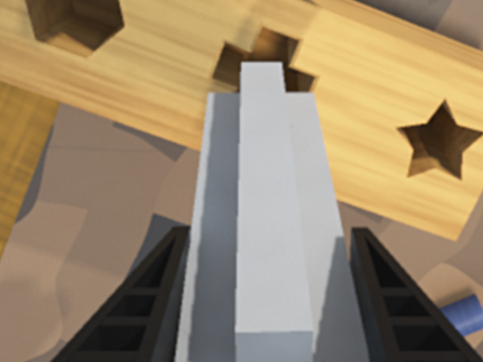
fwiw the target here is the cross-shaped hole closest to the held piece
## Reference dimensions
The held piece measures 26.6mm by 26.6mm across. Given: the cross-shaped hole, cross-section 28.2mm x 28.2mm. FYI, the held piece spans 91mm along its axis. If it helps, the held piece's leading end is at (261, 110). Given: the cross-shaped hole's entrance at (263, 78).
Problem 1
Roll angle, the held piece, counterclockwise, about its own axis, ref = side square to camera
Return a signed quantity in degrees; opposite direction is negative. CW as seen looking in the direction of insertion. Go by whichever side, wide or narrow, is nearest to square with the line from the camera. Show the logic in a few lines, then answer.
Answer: Across its leading end, its midline runs from (208, 110) to (313, 110)
Square to the camera, that would run from (208, 112) to (313, 108)
So it's rolled about 2° clockwise
Answer: -2

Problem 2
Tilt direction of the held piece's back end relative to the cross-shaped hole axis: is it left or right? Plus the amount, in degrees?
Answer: right, 2°

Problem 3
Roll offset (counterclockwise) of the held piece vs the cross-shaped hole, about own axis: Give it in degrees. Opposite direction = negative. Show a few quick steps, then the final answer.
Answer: Across its leading end, its midline runs from (208, 110) to (313, 110)
Matched to the cross-shaped hole, that would run from (211, 93) to (309, 126)
So it's rolled about 21° counterclockwise
Answer: 21

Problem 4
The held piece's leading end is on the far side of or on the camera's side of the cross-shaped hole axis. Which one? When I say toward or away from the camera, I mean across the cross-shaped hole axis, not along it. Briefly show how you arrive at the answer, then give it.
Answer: Leading end at (261, 110), cross-shaped hole at (263, 78)
Gap along the axis ≈ 25.5 mm
Pushed straight in, it lands at (262, 81)
Its miss has a component of 3.0 px away from the camera
Scale that way ≈ 3.3 px/mm
Offset = 3.0 / 3.3 = 0.9 mm
Answer: far side

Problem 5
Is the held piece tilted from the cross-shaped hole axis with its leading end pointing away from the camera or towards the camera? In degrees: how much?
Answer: towards, 7°

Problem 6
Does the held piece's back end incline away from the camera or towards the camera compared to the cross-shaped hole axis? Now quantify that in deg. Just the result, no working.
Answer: away, 7°
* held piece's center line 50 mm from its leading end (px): (265, 227)
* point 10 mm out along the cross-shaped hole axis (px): (262, 88)
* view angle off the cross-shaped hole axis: 17°
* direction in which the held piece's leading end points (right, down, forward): [-0.06, -0.41, 0.91]
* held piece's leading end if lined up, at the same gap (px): (261, 107)
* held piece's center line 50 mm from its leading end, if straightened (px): (256, 199)
